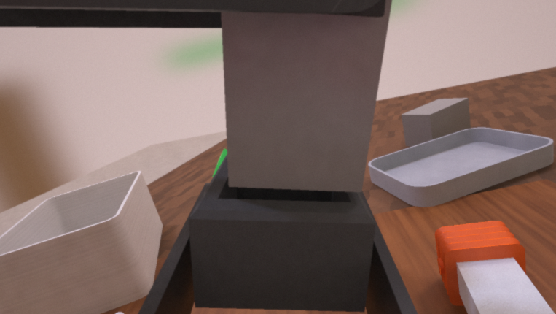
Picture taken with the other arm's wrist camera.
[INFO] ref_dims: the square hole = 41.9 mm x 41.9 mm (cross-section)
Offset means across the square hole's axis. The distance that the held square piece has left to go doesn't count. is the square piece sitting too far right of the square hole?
yes

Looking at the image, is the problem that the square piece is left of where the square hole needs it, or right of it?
It's right of it.

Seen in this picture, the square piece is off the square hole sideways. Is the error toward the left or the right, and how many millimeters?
Toward the right, 3.5 mm

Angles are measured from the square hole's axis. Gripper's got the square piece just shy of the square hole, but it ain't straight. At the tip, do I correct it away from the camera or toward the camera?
Toward

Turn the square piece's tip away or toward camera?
toward
